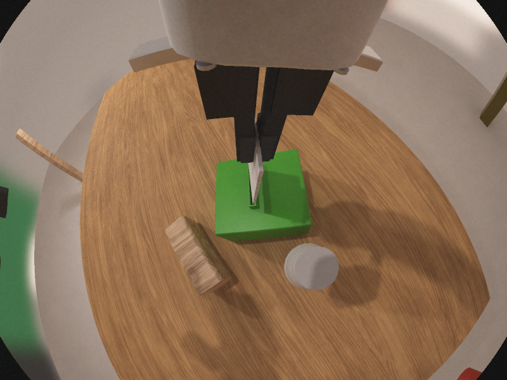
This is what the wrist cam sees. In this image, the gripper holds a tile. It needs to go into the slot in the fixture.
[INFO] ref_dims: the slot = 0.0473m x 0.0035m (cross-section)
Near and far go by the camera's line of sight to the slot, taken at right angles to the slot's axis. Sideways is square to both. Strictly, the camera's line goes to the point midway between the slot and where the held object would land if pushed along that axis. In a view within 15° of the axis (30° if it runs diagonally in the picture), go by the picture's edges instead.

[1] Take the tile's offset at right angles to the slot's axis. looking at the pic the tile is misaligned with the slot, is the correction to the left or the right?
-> to the left

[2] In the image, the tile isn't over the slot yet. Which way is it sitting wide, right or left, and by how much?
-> Right, 1.7 mm

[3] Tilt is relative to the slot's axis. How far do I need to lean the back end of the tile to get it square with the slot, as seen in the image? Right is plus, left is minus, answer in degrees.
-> -11°

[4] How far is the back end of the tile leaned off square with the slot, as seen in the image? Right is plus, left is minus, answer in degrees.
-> 11°

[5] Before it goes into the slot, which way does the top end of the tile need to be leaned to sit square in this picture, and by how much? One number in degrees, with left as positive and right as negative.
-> 11°

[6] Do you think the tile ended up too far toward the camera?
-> Yes

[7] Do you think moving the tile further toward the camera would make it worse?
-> Yes

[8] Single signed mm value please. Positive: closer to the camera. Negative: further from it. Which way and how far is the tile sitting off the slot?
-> 6.6

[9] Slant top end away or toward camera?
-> away

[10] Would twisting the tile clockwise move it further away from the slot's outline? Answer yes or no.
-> No

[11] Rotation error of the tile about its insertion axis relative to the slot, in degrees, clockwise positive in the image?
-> -2
